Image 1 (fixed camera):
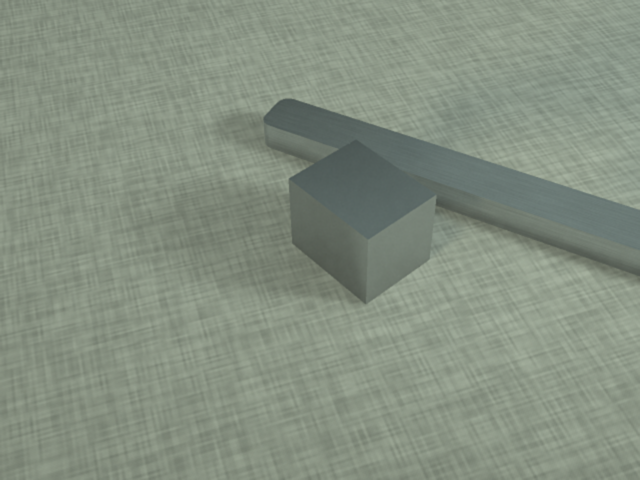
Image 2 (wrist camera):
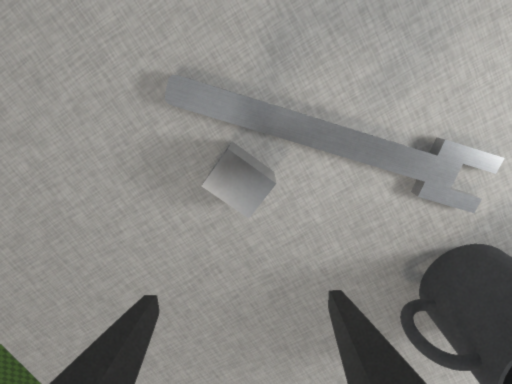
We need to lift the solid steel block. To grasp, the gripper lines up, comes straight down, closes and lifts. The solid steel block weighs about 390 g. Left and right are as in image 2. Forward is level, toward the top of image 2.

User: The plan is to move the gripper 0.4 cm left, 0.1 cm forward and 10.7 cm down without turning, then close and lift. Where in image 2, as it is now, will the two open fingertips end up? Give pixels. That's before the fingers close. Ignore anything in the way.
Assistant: (194, 212) and (293, 209)

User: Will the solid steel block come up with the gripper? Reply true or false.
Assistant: false
